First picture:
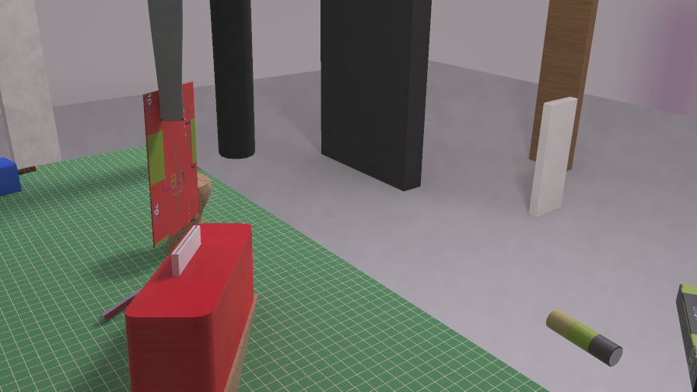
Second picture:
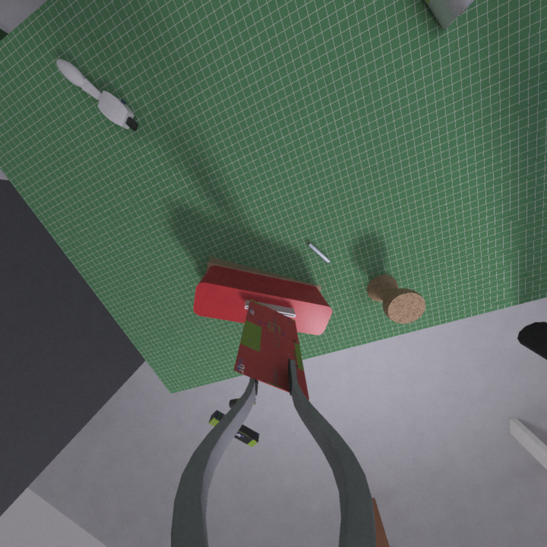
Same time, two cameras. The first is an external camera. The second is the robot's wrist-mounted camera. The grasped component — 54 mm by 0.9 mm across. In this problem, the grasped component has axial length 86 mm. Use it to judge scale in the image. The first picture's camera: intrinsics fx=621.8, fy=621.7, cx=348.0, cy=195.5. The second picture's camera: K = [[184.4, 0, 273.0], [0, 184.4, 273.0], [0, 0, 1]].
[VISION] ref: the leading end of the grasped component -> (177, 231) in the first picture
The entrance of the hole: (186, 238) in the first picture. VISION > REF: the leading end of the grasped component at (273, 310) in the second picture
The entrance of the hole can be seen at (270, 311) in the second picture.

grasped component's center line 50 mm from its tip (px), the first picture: (173, 150)
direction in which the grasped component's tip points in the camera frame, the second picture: [0.00, -0.37, 0.93]
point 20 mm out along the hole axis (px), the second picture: (272, 323)
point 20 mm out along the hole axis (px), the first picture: (184, 206)

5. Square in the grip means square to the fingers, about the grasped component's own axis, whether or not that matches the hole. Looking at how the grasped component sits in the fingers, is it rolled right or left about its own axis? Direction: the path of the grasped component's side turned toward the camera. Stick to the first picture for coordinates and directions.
left

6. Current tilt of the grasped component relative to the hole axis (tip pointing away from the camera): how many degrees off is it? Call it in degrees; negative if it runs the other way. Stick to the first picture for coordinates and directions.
4.7

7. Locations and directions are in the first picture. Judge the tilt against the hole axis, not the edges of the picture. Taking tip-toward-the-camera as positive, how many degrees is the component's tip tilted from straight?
-4.7 degrees
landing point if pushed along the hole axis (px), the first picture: (178, 238)

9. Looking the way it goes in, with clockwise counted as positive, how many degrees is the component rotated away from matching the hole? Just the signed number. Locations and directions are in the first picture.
+14.6

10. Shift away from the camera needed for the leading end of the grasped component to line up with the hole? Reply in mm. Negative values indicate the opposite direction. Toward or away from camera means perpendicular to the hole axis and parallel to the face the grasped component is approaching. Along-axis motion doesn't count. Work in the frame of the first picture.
-2
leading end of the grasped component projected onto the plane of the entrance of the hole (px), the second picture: (272, 307)
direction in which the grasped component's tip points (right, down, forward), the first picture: [-0.03, 0.95, 0.31]
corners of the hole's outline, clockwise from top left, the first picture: (195, 226), (197, 226), (176, 253), (174, 253)
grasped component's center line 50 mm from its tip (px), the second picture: (273, 344)
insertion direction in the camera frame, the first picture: [-0.01, 0.97, 0.24]

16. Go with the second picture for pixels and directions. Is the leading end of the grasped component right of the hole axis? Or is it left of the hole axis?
right
